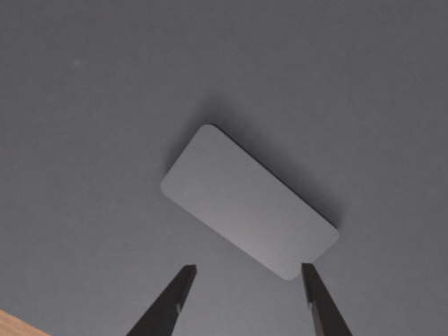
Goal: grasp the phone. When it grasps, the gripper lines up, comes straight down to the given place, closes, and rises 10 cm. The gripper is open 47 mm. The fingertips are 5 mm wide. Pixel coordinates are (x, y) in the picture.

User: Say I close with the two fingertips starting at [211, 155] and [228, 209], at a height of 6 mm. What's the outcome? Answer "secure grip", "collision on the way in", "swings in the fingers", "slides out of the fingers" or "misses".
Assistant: collision on the way in
